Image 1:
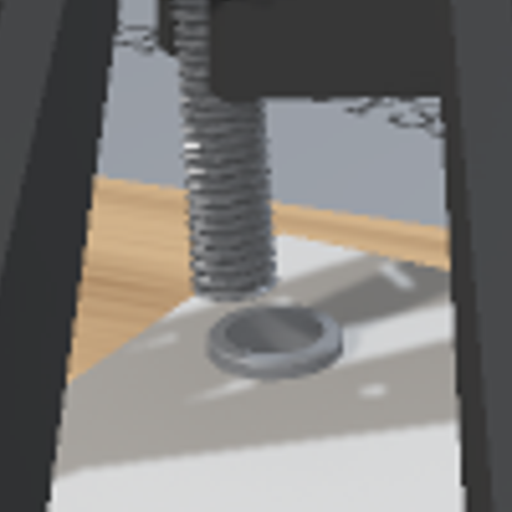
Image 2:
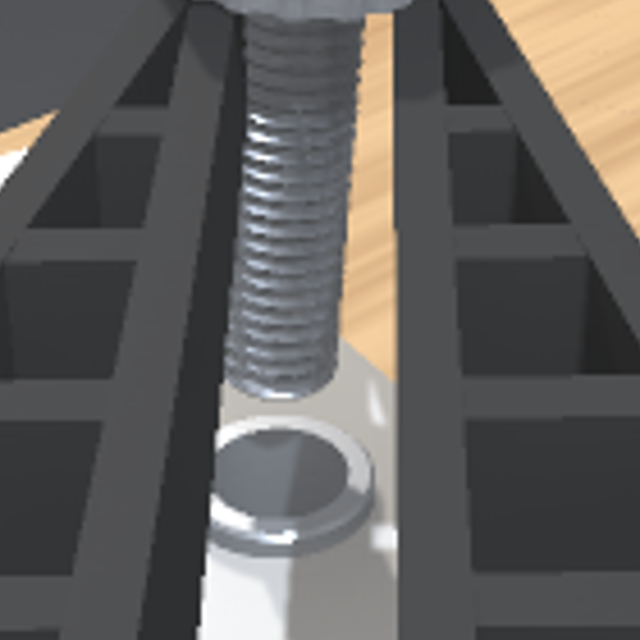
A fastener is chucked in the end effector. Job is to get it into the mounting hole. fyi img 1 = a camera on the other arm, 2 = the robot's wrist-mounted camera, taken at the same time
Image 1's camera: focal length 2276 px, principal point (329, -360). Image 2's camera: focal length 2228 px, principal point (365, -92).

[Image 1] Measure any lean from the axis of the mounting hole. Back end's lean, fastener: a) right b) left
b

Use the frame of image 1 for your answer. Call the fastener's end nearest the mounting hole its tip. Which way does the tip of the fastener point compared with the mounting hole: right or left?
Right

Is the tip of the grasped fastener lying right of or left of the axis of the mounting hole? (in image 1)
Left

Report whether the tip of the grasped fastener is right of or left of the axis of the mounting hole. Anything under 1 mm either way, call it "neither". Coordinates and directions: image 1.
Left

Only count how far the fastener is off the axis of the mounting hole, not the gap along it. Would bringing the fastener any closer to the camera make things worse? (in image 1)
Yes
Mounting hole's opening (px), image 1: (274, 331)
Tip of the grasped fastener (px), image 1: (234, 286)
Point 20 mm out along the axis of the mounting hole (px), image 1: (271, 165)
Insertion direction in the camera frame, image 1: [0.01, 0.99, 0.15]
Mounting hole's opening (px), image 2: (278, 472)
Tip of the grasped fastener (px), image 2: (276, 367)
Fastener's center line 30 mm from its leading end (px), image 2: (299, 35)
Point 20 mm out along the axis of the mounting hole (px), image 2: (275, 261)
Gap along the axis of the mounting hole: 6.6 mm
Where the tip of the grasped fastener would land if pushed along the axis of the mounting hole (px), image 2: (277, 433)
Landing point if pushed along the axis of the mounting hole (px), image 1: (236, 341)

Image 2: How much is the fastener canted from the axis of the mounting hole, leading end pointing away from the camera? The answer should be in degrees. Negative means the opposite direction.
-1

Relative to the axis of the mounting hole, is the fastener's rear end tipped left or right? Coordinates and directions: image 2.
Right

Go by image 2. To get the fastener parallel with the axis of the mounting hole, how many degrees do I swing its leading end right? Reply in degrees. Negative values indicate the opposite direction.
4
